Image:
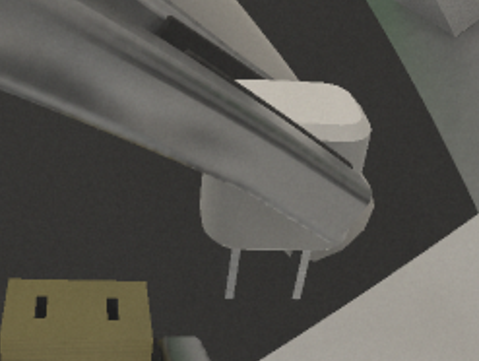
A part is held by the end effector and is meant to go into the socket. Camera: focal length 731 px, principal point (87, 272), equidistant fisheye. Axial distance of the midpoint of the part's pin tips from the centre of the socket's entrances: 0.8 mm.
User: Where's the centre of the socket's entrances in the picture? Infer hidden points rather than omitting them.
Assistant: (76, 307)
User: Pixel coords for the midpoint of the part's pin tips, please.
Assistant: (260, 289)
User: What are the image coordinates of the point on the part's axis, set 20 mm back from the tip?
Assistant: (275, 202)
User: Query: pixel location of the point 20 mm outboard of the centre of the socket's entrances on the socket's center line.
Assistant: (78, 207)
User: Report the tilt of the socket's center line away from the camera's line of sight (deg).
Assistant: 54.5 degrees
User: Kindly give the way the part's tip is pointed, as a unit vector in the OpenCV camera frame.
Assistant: [0.02, 0.75, 0.66]
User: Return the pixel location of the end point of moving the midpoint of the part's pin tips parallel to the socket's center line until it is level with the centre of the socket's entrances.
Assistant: (259, 292)
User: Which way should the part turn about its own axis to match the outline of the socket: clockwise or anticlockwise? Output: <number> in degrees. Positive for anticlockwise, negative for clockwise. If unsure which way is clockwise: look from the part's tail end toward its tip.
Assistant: 2.2
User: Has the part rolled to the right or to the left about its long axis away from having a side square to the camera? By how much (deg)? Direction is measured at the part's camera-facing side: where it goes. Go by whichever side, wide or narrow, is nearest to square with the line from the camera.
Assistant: right, 14.9 degrees
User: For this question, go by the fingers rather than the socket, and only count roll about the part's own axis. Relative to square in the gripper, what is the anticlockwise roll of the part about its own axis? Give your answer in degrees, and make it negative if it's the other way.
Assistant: -2.7
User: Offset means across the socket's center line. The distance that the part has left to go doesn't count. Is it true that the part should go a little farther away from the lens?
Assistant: No
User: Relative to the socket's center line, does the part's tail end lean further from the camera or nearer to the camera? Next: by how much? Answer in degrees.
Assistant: nearer, 8.8 degrees
